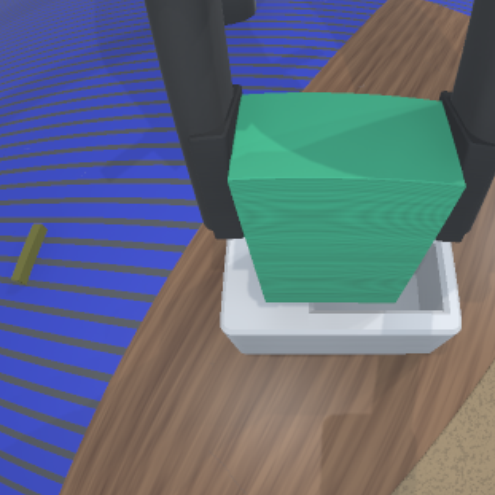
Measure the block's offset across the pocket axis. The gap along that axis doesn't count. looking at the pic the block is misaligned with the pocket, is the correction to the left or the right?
to the right
